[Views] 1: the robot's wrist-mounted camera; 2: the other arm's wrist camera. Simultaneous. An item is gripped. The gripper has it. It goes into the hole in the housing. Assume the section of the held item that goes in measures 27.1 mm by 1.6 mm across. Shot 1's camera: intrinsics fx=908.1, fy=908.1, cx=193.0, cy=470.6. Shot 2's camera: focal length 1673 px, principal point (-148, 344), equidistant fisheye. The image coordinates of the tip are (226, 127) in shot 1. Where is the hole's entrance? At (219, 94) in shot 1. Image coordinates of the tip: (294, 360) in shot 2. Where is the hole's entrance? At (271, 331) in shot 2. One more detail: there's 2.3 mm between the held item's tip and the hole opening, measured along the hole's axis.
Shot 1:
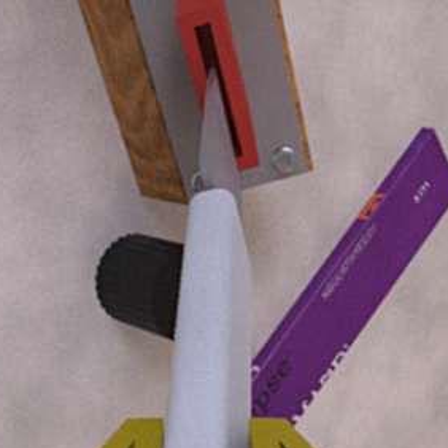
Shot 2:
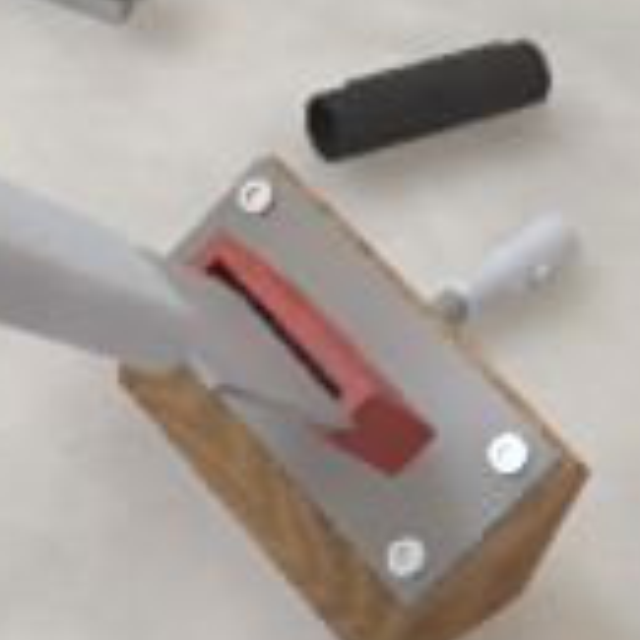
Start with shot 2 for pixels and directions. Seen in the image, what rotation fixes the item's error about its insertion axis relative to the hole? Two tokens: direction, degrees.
anticlockwise 2
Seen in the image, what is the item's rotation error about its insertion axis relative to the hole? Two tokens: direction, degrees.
clockwise 2
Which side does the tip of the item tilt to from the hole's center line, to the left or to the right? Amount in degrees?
Right, 1°
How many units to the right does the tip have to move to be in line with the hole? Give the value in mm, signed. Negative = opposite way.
-3.8
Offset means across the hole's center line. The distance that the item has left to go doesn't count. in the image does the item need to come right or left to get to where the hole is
left
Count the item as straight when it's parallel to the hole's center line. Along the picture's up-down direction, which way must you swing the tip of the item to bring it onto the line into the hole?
Downward
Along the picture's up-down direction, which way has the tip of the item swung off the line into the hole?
Upward
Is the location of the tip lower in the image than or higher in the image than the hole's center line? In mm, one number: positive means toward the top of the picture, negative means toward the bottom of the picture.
-5.4
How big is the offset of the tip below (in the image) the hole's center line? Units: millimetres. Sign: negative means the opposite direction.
5.4
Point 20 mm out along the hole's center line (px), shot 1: (221, 123)
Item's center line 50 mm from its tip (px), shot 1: (220, 236)
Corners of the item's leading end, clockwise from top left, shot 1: (210, 68), (214, 67), (240, 182), (237, 183)
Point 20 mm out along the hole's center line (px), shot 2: (216, 294)
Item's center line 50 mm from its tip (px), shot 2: (135, 299)
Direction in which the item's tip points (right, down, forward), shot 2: [0.58, 0.14, 0.80]
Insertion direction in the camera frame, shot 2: [0.57, 0.23, 0.79]
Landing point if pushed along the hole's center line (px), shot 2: (299, 363)
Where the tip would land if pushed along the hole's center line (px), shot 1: (225, 124)
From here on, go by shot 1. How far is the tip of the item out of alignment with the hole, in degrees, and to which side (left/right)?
3 degrees, right
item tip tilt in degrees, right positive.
3
